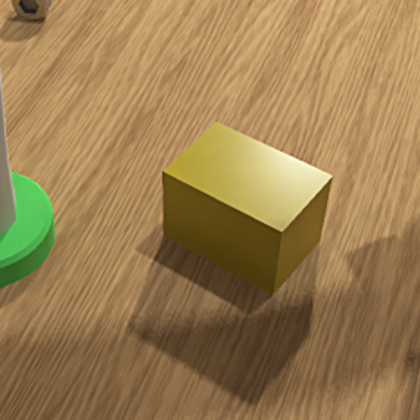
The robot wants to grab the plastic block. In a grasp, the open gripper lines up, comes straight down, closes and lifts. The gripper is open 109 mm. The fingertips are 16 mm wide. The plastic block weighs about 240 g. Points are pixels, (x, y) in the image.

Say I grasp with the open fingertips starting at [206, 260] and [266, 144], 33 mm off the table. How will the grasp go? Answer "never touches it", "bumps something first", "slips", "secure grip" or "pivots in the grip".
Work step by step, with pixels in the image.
Way in: clear.
The fingers overlap it by 23 mm from their tips.
Width at the pads: 61 mm
Once gripped, the pads press on it about 15° from head-on.
Weight: about 240 g
Center of mass: [244, 207], 4 mm horizontally from the middle of where it's gripped
The pads can hold that.
Answer: secure grip
